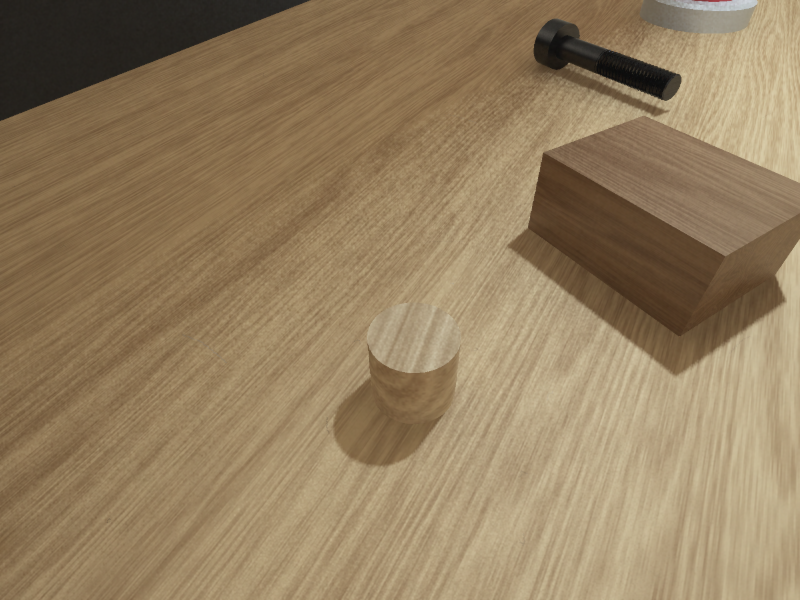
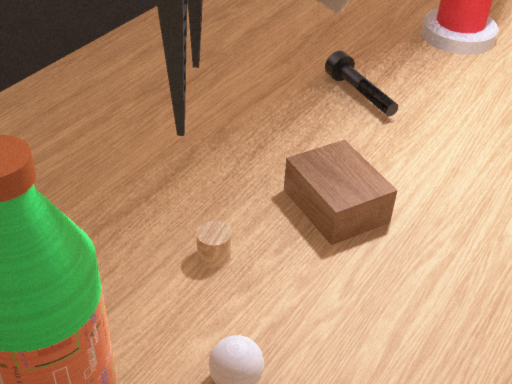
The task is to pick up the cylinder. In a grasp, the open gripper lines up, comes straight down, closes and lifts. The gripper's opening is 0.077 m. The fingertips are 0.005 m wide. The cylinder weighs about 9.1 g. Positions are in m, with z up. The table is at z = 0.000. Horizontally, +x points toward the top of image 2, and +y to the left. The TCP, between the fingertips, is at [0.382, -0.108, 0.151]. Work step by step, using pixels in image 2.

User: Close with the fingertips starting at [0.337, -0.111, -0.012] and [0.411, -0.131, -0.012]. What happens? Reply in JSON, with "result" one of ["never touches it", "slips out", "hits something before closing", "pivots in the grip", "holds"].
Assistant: Open fingertips: [193, 308] and [223, 240]
Their height above the table: -0.012 m
Way in: a finger hits the table at [190, 298].
Answer: {"result": "hits something before closing"}
